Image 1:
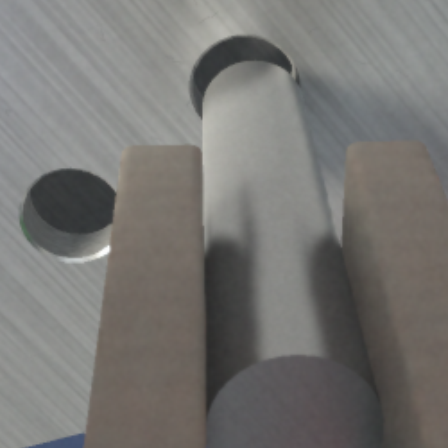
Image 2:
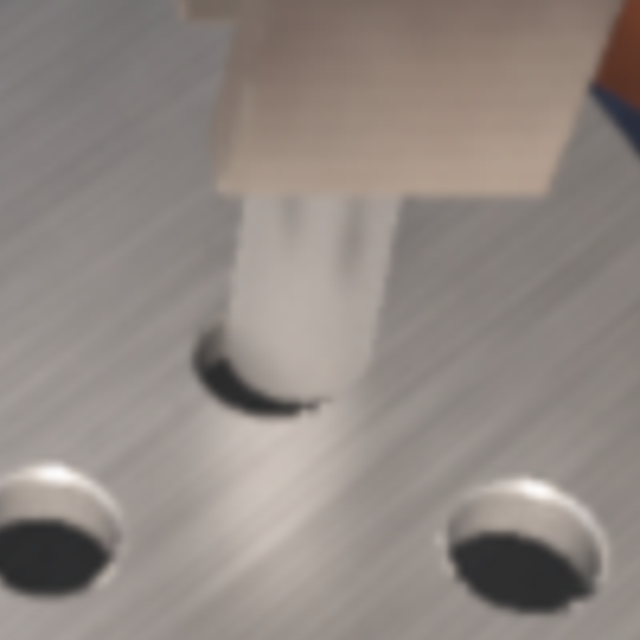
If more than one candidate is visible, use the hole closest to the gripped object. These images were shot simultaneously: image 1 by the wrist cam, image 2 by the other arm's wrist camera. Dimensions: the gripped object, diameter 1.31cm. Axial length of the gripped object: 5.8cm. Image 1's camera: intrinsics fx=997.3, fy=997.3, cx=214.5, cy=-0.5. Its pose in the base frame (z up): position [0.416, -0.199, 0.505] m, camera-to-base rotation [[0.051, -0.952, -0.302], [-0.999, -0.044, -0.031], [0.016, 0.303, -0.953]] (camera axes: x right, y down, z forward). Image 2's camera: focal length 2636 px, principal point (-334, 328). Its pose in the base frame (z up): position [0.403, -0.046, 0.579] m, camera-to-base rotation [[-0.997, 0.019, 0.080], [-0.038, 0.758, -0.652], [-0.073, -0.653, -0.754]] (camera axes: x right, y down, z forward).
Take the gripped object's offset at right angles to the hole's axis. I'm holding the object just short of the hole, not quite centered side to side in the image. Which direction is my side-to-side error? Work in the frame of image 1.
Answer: Rightward.

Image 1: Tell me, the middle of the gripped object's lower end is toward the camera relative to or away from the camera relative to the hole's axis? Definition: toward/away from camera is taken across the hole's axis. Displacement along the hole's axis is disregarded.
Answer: Away
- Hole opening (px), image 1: (244, 86)
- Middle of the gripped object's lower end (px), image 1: (253, 108)
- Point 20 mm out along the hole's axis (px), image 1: (252, 157)
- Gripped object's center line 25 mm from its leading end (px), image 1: (265, 204)
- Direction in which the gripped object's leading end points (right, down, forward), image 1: [-0.02, -0.30, 0.95]
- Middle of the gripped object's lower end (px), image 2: (297, 347)
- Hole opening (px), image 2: (268, 360)
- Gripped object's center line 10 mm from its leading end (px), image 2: (309, 276)
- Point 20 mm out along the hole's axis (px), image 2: (291, 214)
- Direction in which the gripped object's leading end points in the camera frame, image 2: [0.07, 0.65, 0.75]
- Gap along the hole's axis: 0 mm
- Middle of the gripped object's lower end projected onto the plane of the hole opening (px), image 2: (296, 349)
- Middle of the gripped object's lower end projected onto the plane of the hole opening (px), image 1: (253, 107)

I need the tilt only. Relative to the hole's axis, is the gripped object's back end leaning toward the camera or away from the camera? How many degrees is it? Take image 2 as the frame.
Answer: 0°

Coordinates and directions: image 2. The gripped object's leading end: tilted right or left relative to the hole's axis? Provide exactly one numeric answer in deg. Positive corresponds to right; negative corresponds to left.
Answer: 0
